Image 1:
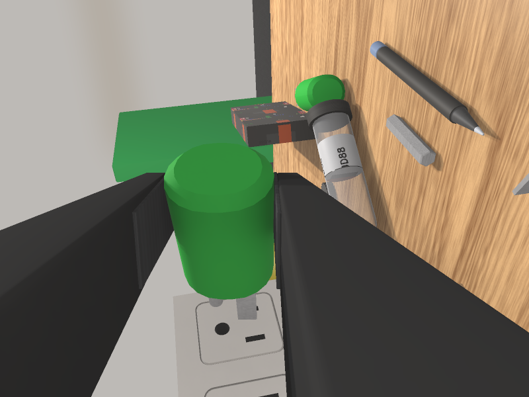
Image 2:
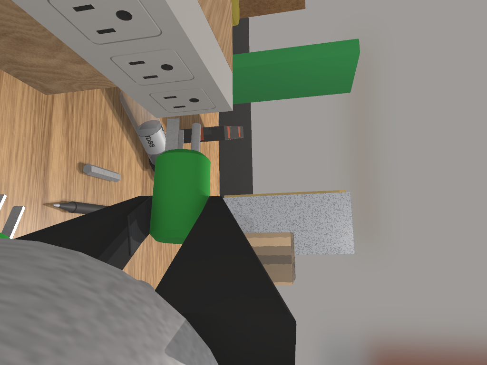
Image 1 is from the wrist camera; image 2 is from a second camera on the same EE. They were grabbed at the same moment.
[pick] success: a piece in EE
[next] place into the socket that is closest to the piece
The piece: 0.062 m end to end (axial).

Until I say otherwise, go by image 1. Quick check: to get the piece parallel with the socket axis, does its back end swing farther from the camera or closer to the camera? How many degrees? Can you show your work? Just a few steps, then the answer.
If it were straight, the piece would be seen about 39° from end-on
It's seen about 32° from end-on
Its back end leans 39 - 32 = 7° closer to the camera, so its tip points farther from the camera
Answer: farther, 7 degrees
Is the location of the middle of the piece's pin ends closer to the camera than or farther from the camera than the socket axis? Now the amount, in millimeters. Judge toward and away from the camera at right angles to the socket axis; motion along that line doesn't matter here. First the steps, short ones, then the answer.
Image 1: tip at [233, 301], socket at [238, 325]
Image 2: tip at [185, 124], socket at [183, 101]
Let g be the gap along the axis, d the offset away from image 1's camera, and s the offset to the right in image 1
s ≈ -1.0 mm
In image 1 it looks 8.3 mm out along the axis: 0.59 g + 0.8 d = 8.3
In image 2 it looks 11.9 mm out along the axis: 0.91 g + 0.39 d + 0.12 s = 11.9
Solving: g = 12.8 mm, d = 0.9 mm
Answer: farther, 0.9 mm
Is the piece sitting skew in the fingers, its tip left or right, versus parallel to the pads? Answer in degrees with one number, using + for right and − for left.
+1
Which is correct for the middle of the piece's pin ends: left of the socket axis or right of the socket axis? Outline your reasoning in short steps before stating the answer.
Tip at [233, 301], socket at [238, 325]
Gap along the axis ≈ 12.8 mm
Pushed straight in, it lands at [235, 324]
Its miss has a component of 2.6 px left
Scale that way ≈ 2.76 px/mm
Offset = 2.6 / 2.76 = 0.9 mm
Answer: left
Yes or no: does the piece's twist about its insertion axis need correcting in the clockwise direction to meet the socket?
No
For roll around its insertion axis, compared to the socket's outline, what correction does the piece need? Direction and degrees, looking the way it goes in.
Counterclockwise 11°
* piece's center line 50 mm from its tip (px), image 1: [221, 201]
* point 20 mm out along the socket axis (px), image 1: [234, 289]
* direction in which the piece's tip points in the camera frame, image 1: [0.01, 0.70, 0.72]
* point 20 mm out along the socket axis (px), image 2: [183, 136]
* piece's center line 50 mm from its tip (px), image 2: [180, 215]
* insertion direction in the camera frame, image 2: [-0.01, -0.98, 0.19]
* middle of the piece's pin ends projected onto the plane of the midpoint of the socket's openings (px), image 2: [186, 101]
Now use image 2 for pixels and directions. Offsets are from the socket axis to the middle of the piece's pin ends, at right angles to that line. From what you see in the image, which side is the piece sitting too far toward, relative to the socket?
The right
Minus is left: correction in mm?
-1.2 mm
